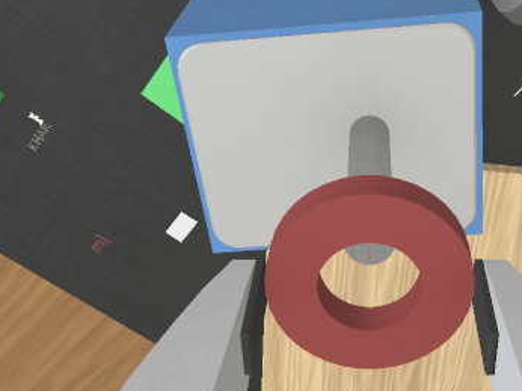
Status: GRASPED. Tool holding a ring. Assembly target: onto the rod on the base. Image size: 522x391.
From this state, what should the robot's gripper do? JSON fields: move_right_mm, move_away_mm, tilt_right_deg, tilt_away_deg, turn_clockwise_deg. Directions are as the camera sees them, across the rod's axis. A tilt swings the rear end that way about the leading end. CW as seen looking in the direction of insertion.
{"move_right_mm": 0.0, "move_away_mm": 1.4, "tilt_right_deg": 0, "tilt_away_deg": 0, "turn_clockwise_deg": 0}
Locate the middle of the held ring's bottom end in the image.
[369, 265]
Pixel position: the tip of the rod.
[369, 243]
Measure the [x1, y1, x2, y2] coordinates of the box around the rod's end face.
[344, 221, 394, 264]
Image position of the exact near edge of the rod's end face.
[369, 221]
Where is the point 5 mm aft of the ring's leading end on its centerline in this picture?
[369, 279]
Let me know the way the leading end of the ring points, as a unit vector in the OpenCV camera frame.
[0.00, -0.58, 0.82]
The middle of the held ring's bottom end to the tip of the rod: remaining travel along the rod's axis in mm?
11 mm
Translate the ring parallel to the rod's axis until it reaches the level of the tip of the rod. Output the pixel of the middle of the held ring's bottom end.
[369, 237]
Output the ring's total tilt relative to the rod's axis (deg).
0°
